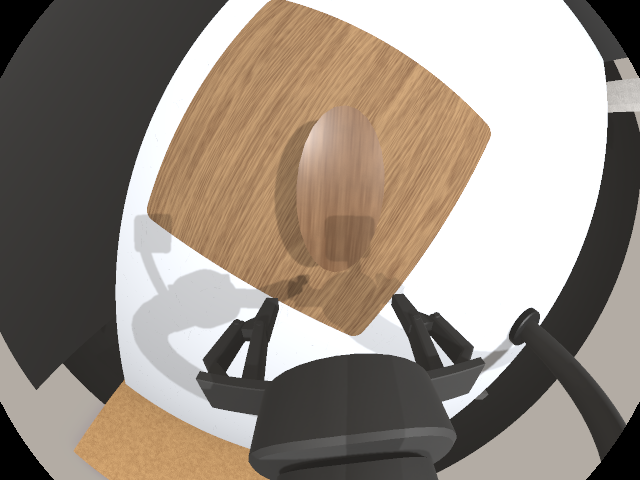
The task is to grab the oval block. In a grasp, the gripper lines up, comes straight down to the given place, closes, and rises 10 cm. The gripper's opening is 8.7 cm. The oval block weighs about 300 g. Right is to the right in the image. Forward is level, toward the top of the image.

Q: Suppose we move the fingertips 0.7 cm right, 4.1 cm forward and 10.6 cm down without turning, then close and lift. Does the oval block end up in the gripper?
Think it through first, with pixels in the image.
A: Open fingertips: (298, 223) and (373, 221)
Their height above the table: 1.1 cm
Way in: clear.
The fingers overlap it by 3.2 cm from their tips.
Width at the pads: 7.9 cm
Once gripped, the pads press on it about 10° from head-on.
Weight: about 300 g
Center of mass: (339, 189), 3.8 cm horizontally from the middle of where it's gripped
The pads can hold that.
Answer: Yes

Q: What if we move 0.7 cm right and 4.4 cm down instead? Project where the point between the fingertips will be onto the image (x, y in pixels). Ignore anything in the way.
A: (340, 278)

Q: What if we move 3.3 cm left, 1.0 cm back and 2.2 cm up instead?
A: (289, 331)
